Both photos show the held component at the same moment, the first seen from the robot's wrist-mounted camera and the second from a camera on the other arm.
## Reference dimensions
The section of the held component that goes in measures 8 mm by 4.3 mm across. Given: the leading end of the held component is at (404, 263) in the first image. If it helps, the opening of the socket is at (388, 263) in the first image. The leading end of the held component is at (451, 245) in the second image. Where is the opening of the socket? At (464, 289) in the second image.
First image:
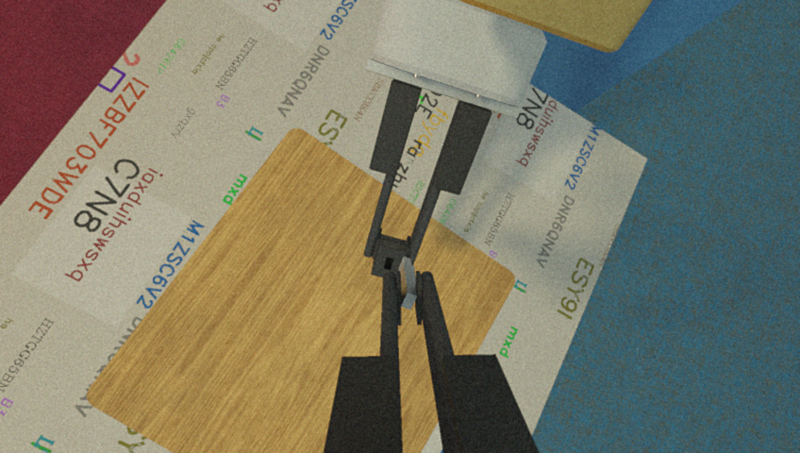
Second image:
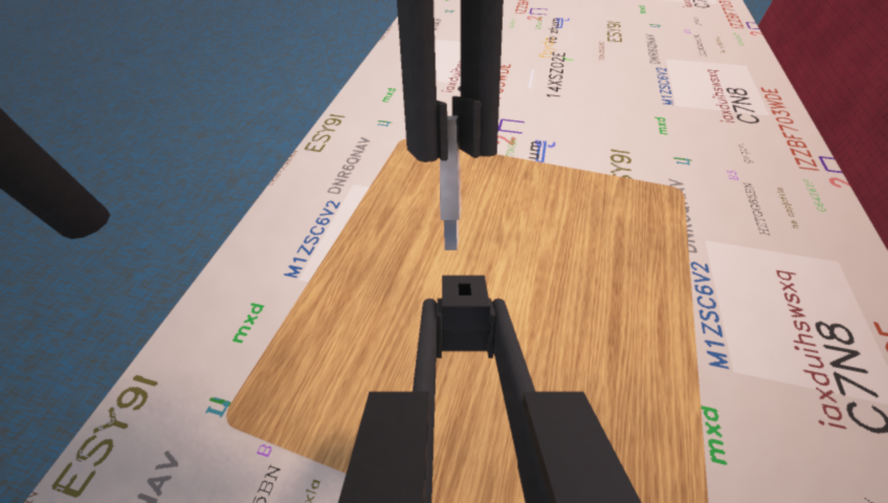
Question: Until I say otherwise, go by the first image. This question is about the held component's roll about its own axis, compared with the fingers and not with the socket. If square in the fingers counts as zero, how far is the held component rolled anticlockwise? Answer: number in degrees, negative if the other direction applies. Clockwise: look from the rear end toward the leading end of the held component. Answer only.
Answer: -22

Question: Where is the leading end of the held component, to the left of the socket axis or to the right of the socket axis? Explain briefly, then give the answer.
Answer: Leading end at (404, 263), socket at (388, 263)
Gap along the axis ≈ 28.6 mm
Pushed straight in, it lands at (403, 246)
Its miss has a component of 14.8 px to the right
Scale that way ≈ 1.47 px/mm
Offset = 14.8 / 1.47 = 10.1 mm
Final answer: Right

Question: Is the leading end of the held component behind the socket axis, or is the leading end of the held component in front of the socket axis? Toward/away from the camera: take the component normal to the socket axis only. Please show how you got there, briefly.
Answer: The first image: leading end at (404, 263), socket at (388, 263)
The second image: leading end at (451, 245), socket at (464, 289)
Let g be the gap along the axis, d the offset away from the first image's camera, and s the offset to the right in the first image
s ≈ 10.1 mm
In the first image it looks -0.7 mm out along the axis: 0.39 g + 0.92 d - 0.05 s = -0.7
In the second image it looks 15.1 mm out along the axis: 0.83 g + 0.53 d - 0.2 s = 15.1
Solving: g = 28.5 mm, d = -12.3 mm
Final answer: In front

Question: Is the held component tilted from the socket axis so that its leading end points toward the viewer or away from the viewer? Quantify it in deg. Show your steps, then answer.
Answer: If it were straight, the held component would be seen about 23° from end-on
It's seen about 25° from end-on
Its rear end leans 25 - 23 = 2° away from the viewer, so its leading end points toward the viewer
Final answer: Toward, 2°

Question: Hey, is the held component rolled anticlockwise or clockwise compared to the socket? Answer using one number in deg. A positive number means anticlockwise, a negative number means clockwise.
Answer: -6
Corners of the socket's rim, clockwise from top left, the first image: (386, 256), (394, 258), (390, 270), (383, 268)
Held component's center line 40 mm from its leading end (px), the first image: (408, 298)
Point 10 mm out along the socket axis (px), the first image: (388, 269)
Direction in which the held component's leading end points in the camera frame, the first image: [-0.04, -0.31, 0.95]
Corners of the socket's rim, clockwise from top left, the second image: (458, 283), (470, 283), (471, 295), (458, 295)
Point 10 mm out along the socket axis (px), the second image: (465, 269)
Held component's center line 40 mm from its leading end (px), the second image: (449, 127)
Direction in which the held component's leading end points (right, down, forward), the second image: [0.03, 0.89, 0.46]
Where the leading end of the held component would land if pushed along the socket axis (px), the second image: (451, 310)
